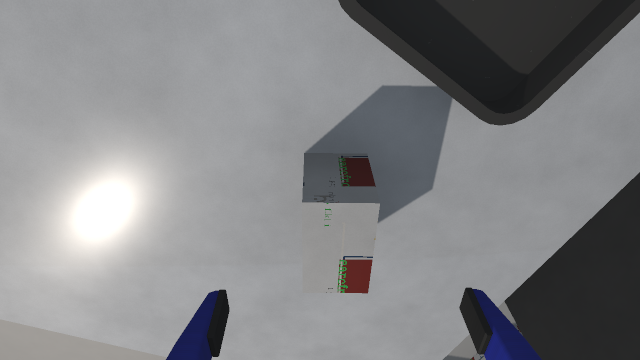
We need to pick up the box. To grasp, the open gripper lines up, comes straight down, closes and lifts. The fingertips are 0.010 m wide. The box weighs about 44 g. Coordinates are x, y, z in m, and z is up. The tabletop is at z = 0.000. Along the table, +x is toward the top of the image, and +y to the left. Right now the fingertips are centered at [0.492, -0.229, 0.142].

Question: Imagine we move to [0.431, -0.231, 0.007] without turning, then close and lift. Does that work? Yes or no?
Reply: Yes

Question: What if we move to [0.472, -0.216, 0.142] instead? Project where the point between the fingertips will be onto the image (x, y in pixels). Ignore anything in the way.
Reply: [308, 339]

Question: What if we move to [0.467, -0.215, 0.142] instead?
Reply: [303, 347]

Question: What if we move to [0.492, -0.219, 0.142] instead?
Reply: [314, 298]

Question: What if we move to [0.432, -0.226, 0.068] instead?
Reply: [327, 266]
